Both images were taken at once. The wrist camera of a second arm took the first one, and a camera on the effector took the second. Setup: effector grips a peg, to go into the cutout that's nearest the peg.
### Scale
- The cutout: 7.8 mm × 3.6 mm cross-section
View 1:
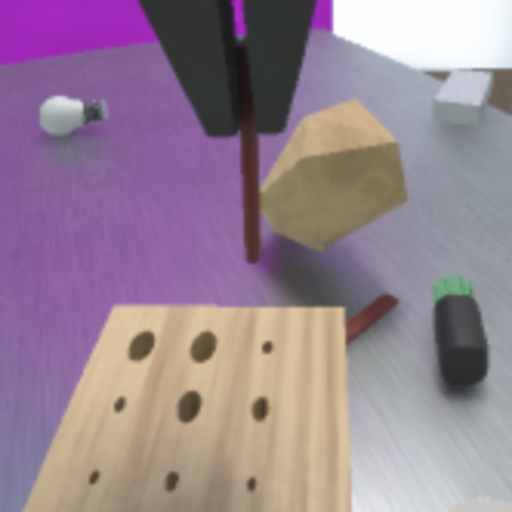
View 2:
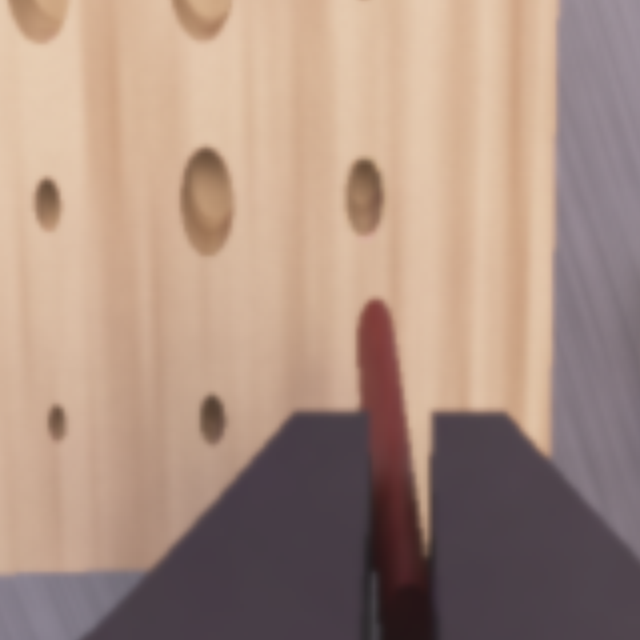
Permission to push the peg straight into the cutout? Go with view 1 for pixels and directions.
Yes. It's lined up and straight, so slide it straight in.

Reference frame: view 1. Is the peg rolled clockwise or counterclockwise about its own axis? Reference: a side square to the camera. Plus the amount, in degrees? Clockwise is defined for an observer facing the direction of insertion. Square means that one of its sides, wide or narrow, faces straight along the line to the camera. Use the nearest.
Unclear from this view: probably between 19° clockwise and 14° counterclockwise. A closer look or another angle would help.
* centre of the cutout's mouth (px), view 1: [260, 407]
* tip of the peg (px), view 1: [253, 254]
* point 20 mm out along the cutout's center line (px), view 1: [257, 324]
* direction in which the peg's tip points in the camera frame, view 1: [0.04, 0.81, 0.59]
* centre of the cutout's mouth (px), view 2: [364, 199]
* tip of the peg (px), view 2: [375, 343]
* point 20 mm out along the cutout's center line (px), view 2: [371, 274]
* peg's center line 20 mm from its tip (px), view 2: [390, 475]
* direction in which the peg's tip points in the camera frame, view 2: [-0.06, -0.19, 0.98]
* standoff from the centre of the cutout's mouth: 34.5 mm
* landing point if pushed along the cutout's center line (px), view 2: [362, 198]
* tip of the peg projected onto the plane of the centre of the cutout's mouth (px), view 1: [259, 407]
